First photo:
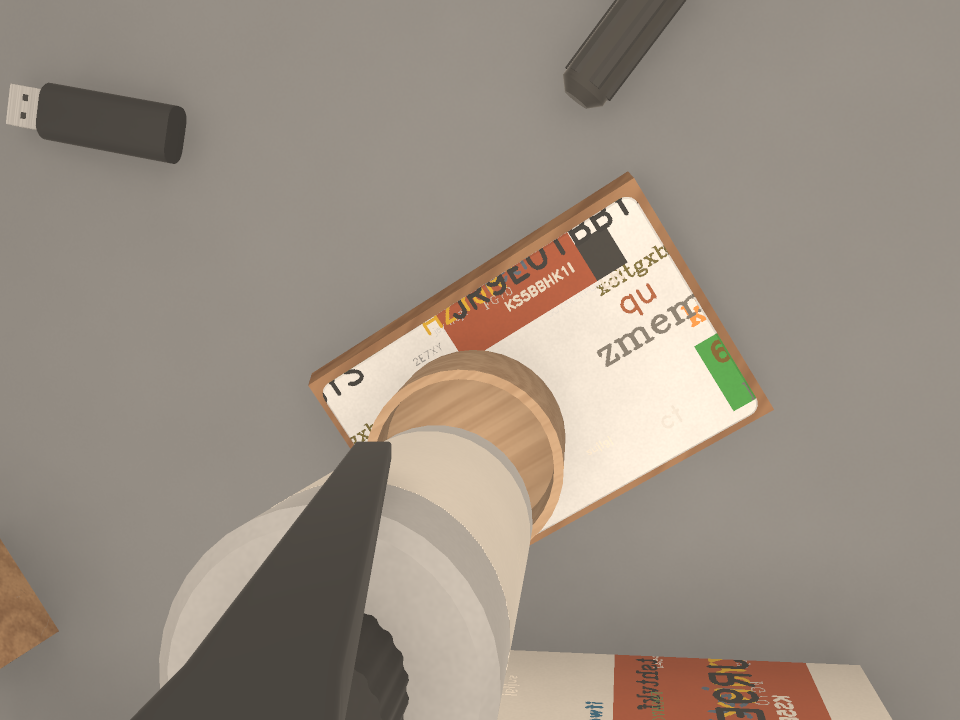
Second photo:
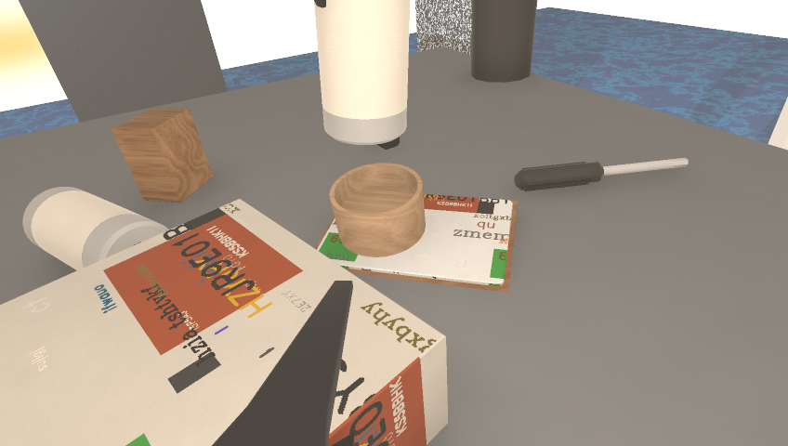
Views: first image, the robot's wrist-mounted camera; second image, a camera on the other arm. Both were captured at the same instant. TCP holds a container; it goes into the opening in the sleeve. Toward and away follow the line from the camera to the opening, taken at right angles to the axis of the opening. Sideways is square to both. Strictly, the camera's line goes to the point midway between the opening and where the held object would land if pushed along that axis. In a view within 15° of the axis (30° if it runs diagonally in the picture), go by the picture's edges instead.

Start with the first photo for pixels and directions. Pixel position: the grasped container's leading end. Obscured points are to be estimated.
(439,517)
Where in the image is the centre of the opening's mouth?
(463,467)
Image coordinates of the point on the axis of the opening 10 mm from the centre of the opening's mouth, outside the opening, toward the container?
(457,480)
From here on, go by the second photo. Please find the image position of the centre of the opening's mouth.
(375,187)
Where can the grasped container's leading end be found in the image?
(365,130)
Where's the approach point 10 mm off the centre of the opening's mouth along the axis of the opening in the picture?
(373,172)
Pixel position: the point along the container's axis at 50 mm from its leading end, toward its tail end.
(362,20)
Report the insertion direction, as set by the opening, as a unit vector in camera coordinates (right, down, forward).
[0.10, 0.76, 0.64]
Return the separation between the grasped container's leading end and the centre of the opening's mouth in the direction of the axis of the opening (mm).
34.6 mm
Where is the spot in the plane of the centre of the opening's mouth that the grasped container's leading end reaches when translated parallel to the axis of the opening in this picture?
(375,187)
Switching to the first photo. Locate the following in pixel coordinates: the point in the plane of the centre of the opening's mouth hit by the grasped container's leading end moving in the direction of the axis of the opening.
(460,467)
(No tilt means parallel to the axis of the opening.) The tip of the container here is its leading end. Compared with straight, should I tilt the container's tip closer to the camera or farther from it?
Closer to the camera.
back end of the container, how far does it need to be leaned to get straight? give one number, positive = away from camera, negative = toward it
+8°
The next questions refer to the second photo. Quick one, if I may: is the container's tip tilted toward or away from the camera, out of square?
Toward
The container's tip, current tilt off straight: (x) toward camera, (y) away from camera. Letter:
x
